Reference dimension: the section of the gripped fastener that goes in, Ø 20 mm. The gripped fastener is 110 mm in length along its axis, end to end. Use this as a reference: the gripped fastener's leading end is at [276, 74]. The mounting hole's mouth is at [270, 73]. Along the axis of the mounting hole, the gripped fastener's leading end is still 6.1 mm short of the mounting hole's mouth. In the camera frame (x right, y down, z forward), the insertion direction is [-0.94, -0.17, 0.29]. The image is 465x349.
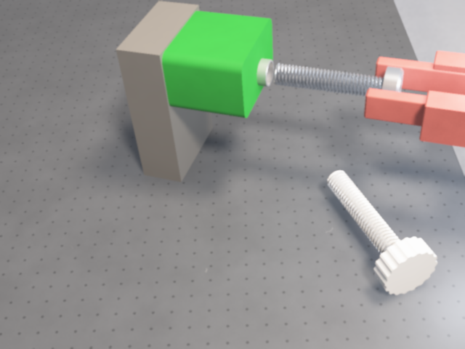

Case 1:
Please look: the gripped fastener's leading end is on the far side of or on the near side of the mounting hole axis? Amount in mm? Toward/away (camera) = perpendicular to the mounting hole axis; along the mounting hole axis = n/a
Unclear from this view: probably between 2.0 mm to the near side and 13.0 mm to the far side. I'd look again from closer, or from another side.
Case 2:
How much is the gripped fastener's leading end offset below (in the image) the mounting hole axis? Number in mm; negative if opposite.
-0.1
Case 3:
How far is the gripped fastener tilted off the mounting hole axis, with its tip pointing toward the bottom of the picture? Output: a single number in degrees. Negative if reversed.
0
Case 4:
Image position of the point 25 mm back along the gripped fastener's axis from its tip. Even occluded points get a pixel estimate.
[303, 77]
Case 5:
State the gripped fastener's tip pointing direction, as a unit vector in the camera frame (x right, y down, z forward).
[-0.94, -0.17, 0.29]
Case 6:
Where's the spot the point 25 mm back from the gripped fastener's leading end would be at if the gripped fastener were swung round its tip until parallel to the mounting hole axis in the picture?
[303, 77]
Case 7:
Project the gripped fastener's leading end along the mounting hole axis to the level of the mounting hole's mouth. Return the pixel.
[270, 73]
